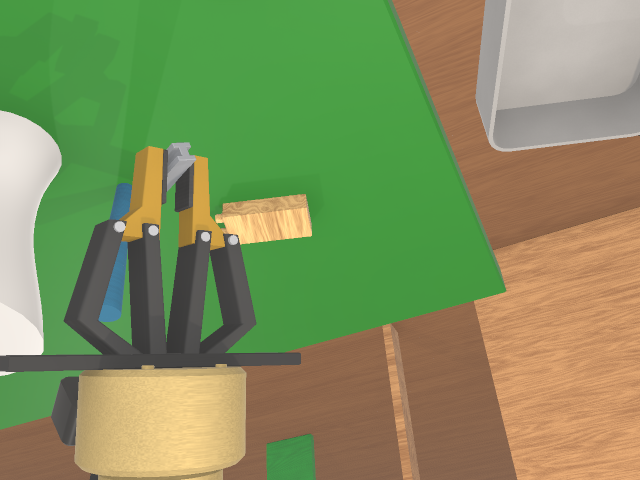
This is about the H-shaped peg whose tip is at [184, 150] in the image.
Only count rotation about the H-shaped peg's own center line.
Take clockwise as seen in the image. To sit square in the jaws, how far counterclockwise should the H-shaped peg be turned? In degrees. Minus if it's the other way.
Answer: -15

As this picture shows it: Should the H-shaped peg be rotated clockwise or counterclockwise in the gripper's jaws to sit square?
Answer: Clockwise
